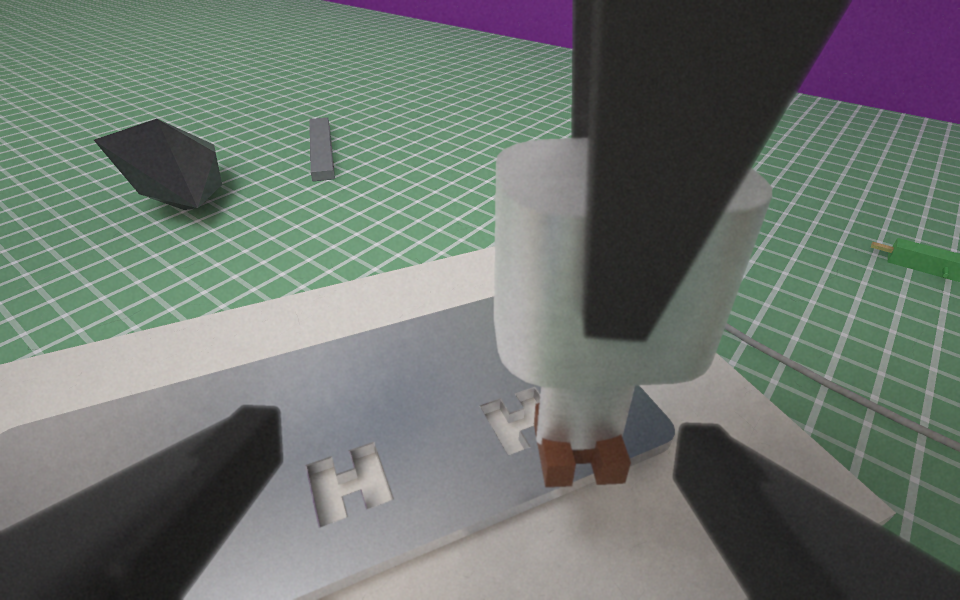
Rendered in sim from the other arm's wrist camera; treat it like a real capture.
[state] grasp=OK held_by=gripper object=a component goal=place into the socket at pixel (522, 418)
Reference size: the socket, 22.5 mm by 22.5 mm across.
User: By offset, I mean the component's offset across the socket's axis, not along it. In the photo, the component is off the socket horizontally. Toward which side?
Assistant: The right side

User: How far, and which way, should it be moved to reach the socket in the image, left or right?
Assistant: 19 mm left

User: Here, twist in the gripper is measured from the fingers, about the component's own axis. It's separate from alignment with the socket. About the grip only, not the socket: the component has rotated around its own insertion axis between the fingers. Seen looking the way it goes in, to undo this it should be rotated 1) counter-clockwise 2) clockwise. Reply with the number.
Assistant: 2

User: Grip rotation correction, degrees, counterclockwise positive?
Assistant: -8°

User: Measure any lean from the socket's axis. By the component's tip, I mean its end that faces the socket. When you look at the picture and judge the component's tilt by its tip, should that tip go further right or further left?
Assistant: The tip should go further left.

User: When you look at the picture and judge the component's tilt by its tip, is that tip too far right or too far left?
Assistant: The tip is too far right.

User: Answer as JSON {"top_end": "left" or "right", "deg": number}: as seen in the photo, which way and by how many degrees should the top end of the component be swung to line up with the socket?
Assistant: {"top_end": "right", "deg": 2}

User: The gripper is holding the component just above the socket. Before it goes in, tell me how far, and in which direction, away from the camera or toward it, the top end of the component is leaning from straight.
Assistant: 2 degrees, away from the camera

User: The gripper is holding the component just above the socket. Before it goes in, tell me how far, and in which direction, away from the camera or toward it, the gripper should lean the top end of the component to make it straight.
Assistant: 2 degrees, toward the camera

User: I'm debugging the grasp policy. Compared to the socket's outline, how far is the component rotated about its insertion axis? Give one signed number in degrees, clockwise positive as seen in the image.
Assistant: 21°

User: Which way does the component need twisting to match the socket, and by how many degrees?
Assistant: Counterclockwise, 21°

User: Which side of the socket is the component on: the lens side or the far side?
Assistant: the lens side

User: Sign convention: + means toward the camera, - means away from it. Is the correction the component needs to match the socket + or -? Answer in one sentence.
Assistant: The correction is -.

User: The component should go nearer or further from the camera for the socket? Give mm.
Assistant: Further, 26 mm.
